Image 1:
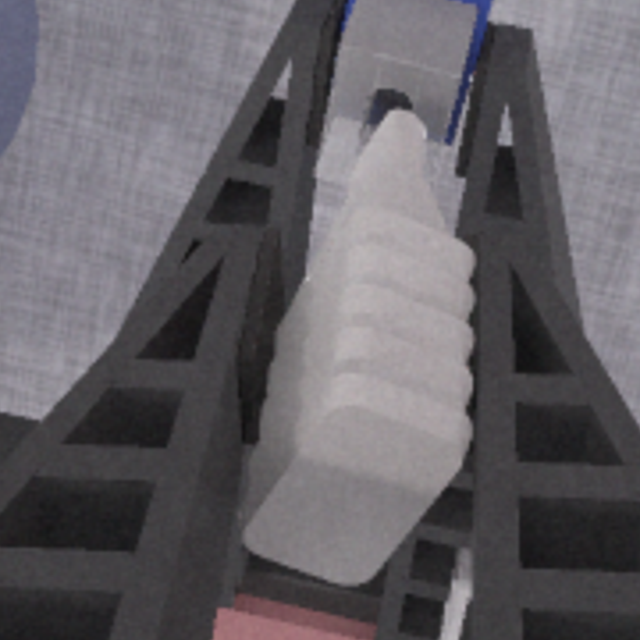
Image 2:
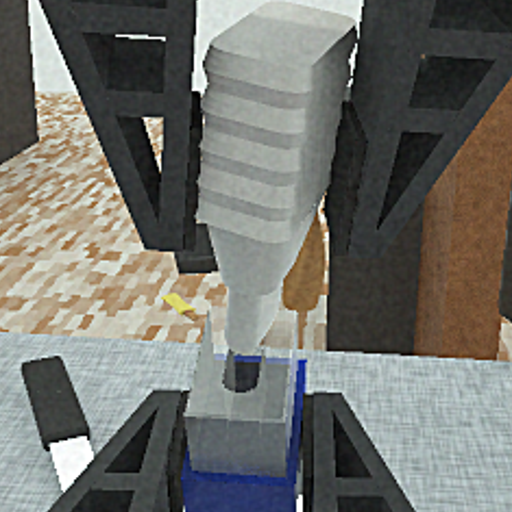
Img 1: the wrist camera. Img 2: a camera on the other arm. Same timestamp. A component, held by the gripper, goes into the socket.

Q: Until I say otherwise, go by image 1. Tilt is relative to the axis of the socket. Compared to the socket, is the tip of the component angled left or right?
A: Left.
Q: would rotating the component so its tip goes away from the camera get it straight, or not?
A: no
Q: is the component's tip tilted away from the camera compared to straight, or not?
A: yes
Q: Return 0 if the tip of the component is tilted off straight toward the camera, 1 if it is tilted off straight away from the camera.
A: 1
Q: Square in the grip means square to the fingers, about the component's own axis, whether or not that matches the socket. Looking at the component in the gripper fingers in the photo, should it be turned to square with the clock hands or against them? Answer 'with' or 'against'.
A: against
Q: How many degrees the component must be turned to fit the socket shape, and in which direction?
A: 16° counterclockwise
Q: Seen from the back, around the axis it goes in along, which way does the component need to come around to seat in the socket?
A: Counterclockwise
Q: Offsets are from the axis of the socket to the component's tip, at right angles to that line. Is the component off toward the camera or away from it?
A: toward
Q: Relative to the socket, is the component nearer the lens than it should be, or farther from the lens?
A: Nearer
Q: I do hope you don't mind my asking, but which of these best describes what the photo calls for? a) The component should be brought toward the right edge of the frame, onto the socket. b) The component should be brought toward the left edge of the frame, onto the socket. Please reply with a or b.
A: b
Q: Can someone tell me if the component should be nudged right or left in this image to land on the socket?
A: It should be nudged left.
